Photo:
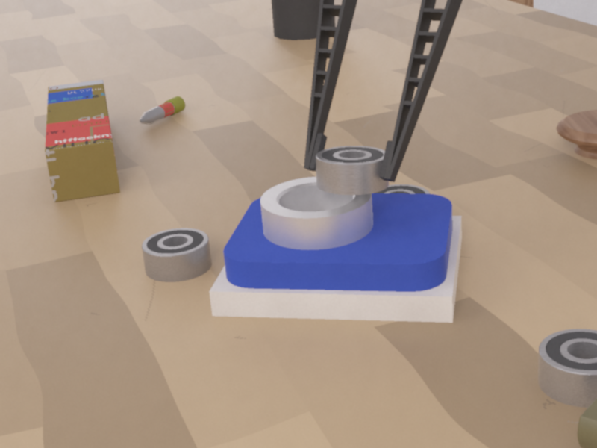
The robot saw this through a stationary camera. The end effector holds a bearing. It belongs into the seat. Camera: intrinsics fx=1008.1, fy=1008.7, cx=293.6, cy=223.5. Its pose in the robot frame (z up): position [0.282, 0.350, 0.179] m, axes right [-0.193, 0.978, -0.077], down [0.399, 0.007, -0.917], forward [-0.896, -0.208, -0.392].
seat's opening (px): [315, 196]
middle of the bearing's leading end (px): [352, 184]
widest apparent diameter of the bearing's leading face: 72 px
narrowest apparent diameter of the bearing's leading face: 20 px
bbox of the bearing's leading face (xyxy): [316, 174, 388, 195]
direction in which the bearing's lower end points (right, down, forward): [0.03, 0.95, 0.32]
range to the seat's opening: 39.4 cm
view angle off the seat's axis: 68°
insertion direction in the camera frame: [0.08, 0.92, 0.39]
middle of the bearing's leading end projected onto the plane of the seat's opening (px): [353, 193]
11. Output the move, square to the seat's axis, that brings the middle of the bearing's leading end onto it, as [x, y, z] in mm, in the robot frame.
[2.7, -14.3, 0.0]
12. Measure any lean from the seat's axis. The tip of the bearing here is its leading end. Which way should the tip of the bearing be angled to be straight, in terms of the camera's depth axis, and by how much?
Away from the camera, 5°
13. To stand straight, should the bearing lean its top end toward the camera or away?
toward
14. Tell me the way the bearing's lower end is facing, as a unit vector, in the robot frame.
[0.09, -0.04, -1.00]
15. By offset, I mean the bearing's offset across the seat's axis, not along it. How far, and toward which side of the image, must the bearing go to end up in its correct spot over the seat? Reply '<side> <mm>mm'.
left 14.6mm
